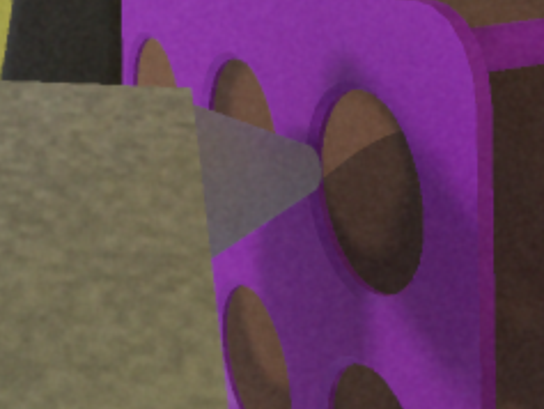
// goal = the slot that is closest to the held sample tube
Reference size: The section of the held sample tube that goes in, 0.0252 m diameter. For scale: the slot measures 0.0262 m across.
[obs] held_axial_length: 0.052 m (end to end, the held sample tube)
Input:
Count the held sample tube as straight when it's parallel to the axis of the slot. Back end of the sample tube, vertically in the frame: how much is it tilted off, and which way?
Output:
2°, up

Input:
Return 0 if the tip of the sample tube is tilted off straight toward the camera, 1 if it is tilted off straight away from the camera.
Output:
1

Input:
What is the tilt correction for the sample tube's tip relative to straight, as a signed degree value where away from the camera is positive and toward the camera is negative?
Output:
-4°

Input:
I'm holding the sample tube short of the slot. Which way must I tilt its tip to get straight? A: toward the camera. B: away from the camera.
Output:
A

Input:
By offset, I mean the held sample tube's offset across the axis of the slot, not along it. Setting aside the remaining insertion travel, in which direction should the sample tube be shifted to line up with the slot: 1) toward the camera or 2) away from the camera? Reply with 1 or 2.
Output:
1

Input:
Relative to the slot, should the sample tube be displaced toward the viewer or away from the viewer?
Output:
Toward the viewer

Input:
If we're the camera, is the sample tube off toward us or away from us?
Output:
away from us

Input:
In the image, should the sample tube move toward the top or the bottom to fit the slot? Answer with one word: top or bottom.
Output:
bottom

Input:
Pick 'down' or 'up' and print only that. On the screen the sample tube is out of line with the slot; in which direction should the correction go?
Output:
down

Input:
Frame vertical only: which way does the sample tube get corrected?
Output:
Toward the bottom
